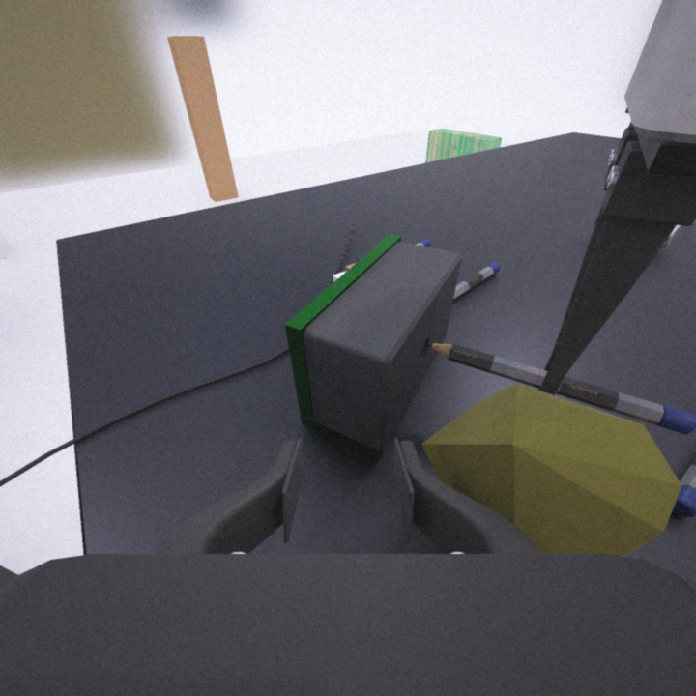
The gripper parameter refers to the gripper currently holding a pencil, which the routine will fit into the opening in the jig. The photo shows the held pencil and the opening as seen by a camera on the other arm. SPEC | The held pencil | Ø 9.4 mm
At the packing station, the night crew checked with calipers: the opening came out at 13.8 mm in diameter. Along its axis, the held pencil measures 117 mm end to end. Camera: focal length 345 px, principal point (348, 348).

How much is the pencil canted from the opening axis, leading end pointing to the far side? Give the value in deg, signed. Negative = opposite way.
-1

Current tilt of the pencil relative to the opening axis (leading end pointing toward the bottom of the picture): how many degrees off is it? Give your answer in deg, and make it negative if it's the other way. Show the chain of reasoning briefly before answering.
Leading end at (426, 344)
50 mm back along its center line: (523, 373)
If it were straight, that would be at (523, 374)
The difference has a component of 0.5 px toward the top of the picture
At about 2.01 px/mm, that's 0.5 / 2.01 = 0.2 mm
Its rear end leans asin(0.2 / 50) = 0° that way
Answer: 0

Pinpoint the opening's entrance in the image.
(424, 349)

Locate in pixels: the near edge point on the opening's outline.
(422, 349)

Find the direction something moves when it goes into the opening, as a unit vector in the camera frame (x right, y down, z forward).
[-0.87, -0.30, 0.38]

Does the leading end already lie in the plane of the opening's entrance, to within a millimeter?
Yes

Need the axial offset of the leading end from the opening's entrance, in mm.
0.2 mm

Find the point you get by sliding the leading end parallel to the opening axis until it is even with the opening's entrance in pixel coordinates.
(426, 344)
